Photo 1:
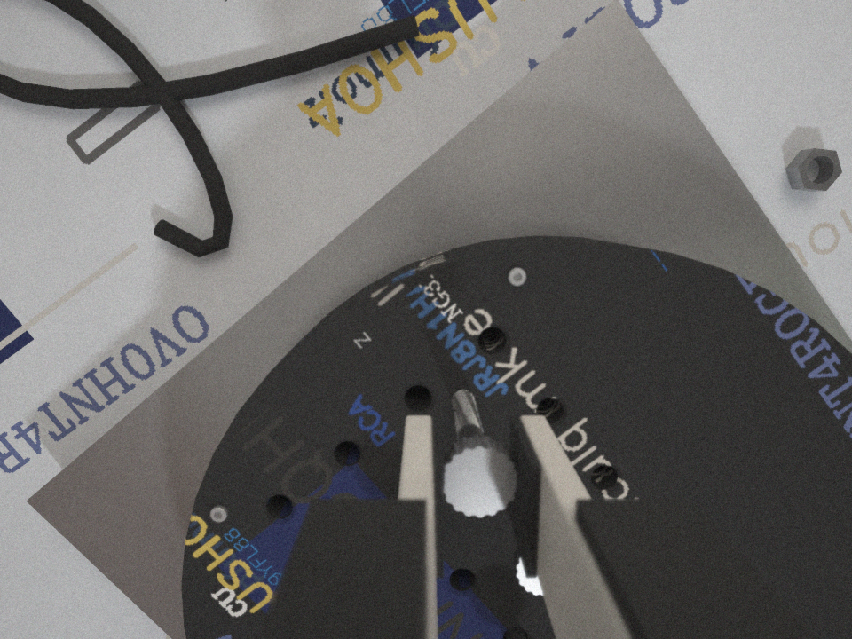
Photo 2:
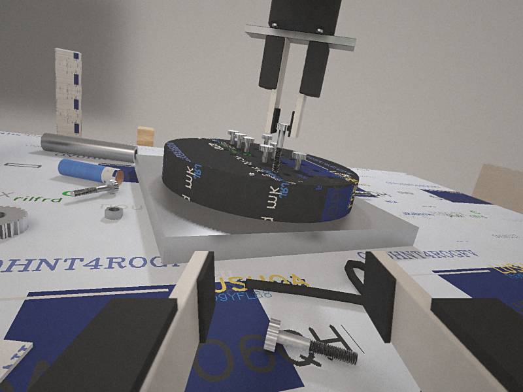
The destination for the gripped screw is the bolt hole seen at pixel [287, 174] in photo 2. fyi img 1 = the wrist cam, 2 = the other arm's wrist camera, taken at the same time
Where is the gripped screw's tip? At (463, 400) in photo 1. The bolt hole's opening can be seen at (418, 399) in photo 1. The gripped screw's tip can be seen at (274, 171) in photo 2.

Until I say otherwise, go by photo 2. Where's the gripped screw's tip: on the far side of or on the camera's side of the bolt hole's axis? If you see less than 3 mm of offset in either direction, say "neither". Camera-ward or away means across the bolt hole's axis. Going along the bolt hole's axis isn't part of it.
neither
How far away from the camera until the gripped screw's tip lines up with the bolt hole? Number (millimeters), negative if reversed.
-1.8
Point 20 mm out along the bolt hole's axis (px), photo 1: (416, 429)
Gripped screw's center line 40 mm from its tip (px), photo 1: (478, 474)
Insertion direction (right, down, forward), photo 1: [0.00, -0.20, 0.98]
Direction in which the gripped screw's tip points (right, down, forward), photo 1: [-0.01, -0.21, 0.98]
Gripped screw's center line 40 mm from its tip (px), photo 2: (282, 127)
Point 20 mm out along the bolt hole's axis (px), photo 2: (291, 152)
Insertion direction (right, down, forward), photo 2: [-0.17, 0.94, 0.29]
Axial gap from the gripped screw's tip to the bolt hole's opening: 0.2 mm
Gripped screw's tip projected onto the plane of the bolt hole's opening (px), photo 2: (274, 171)
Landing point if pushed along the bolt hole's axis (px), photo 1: (463, 399)
